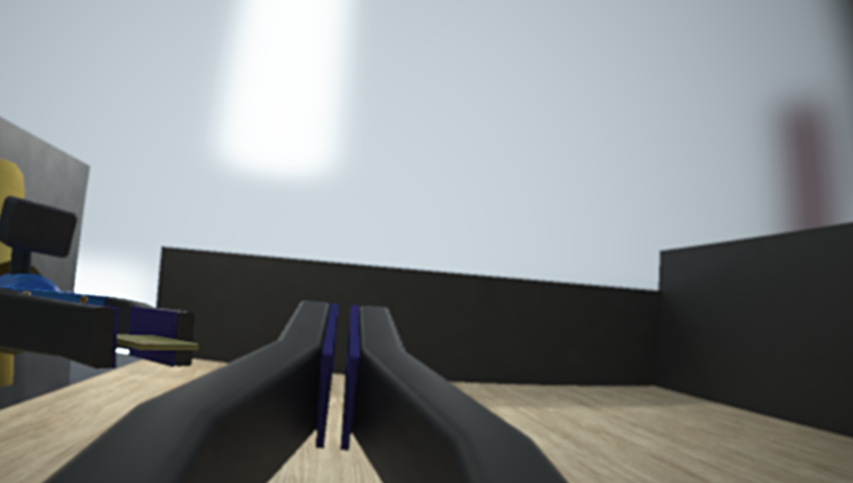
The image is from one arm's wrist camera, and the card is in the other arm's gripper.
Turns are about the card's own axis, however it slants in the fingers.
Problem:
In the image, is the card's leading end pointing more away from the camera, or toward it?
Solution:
toward

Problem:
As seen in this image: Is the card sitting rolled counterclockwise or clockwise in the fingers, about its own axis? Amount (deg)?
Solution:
0 degrees
